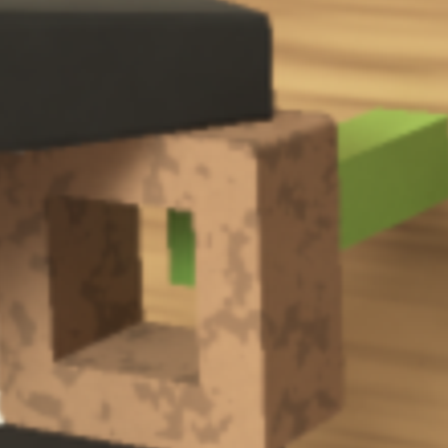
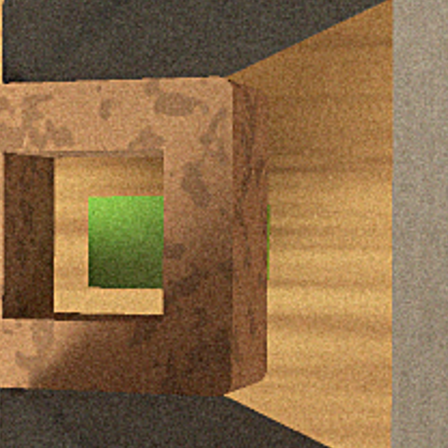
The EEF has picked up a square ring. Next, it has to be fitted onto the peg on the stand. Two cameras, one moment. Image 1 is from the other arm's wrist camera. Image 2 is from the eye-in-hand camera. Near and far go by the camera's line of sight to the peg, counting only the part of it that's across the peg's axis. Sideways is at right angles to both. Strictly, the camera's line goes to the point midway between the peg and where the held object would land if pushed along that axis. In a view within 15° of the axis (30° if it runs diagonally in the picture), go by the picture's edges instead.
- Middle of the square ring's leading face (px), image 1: (210, 250)
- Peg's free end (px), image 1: (208, 242)
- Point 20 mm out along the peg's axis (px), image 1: (71, 301)
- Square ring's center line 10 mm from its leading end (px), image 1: (145, 278)
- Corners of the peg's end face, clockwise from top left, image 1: (165, 189), (248, 199), (252, 294), (169, 283)
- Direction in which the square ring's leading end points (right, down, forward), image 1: [0.38, -0.16, 0.91]
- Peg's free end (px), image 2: (131, 242)
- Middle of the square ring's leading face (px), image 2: (127, 235)
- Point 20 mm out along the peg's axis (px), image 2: (60, 243)
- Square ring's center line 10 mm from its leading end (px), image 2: (94, 235)
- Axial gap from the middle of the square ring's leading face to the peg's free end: 0 mm
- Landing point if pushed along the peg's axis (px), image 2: (128, 235)
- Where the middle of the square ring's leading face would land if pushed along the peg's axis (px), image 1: (211, 249)
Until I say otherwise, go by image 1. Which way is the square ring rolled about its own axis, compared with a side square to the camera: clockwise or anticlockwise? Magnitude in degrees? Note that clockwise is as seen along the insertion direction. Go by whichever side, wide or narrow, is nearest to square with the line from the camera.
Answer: 25.8° clockwise
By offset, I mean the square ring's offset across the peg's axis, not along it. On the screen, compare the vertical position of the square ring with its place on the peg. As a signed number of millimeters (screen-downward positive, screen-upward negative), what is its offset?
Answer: +1 mm
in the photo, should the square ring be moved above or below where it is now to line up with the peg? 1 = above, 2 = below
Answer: 1
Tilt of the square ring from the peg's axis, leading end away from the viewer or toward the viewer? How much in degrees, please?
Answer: 0.1° away
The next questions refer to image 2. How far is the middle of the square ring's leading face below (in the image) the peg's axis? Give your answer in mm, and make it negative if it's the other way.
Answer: -1
